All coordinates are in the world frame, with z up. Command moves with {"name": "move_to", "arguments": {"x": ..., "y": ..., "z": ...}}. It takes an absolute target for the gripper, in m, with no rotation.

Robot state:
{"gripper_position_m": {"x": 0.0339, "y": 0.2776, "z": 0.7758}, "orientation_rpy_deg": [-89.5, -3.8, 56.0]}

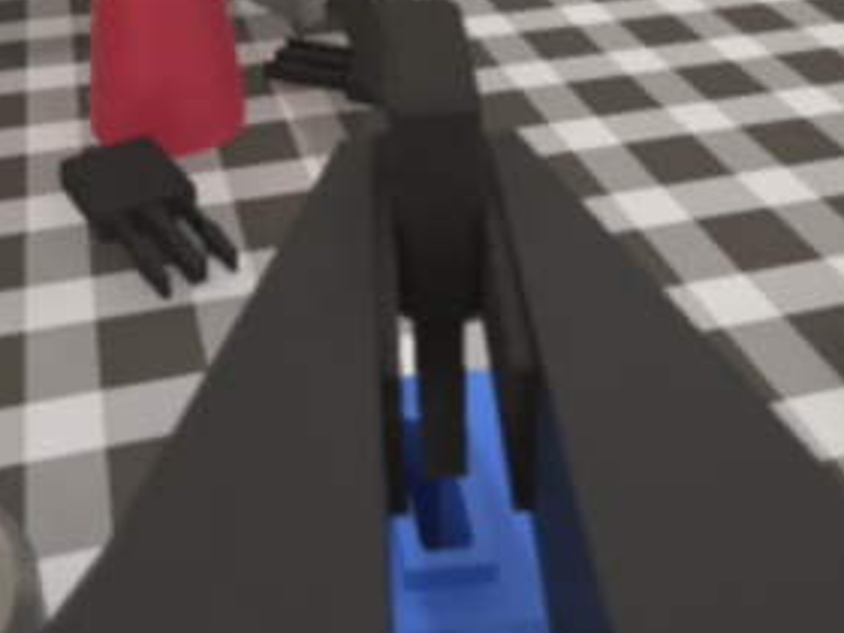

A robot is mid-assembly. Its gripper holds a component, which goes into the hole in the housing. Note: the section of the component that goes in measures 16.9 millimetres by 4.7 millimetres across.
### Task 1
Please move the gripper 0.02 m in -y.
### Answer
{"name": "move_to", "arguments": {"x": 0.0339, "y": 0.2576, "z": 0.7758}}

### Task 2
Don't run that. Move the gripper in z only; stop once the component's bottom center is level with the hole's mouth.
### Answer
{"name": "move_to", "arguments": {"x": 0.0339, "y": 0.2776, "z": 0.7649}}

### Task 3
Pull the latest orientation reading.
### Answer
[-89.5, -3.8, 56.0]
